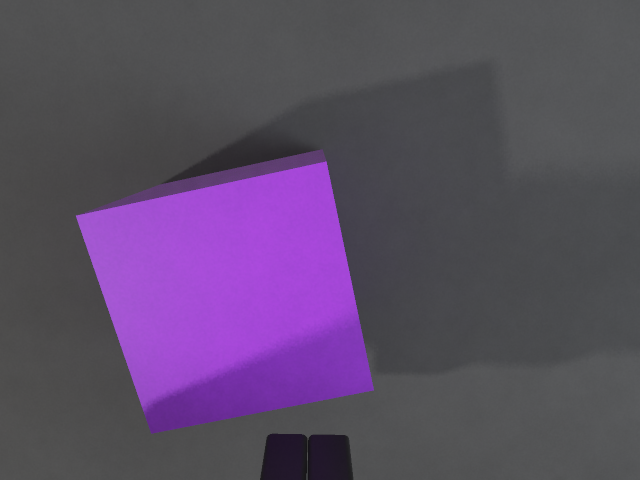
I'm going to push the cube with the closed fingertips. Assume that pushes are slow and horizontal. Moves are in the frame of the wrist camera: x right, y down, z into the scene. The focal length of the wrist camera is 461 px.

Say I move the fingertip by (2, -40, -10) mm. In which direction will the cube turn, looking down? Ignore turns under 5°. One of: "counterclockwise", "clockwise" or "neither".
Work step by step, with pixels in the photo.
The push goes from (307, 458) to (313, 327).
In the photo, it goes mostly up.
The center of mass is at (249, 270). Projected to the push's height, it's at (243, 283).
The push's line passes right of the center of mass.
Pushing up, right of the center of mass, turns it counterclockwise.
Answer: counterclockwise
